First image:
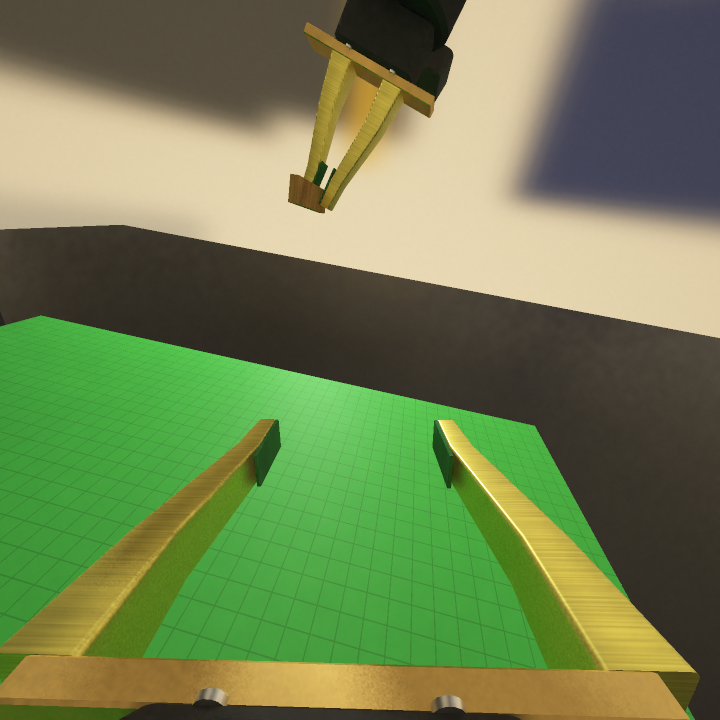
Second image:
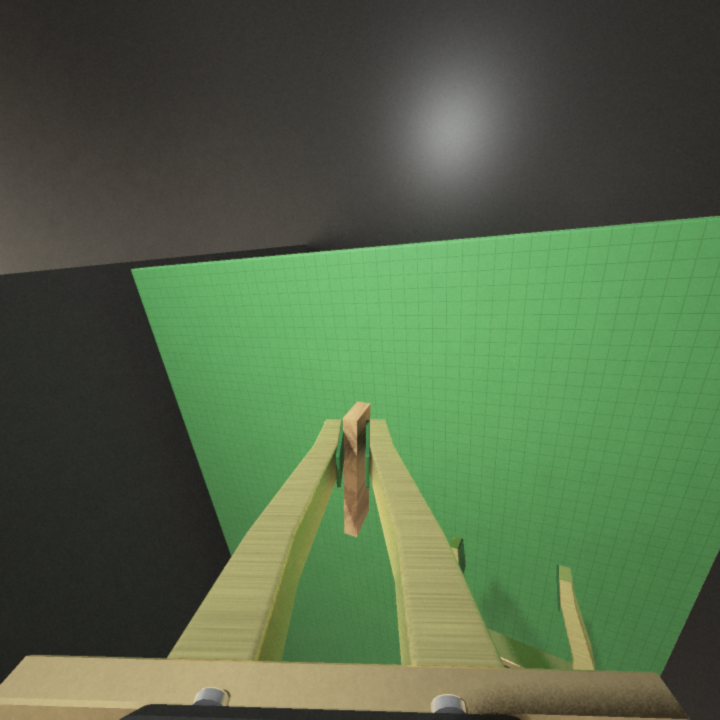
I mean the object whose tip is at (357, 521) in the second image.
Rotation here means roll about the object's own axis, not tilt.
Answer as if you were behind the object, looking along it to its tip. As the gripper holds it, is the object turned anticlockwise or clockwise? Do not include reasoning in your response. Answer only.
clockwise

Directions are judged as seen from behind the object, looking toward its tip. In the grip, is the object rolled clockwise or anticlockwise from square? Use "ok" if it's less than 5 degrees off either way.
clockwise

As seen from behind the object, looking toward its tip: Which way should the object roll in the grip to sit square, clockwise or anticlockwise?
anticlockwise
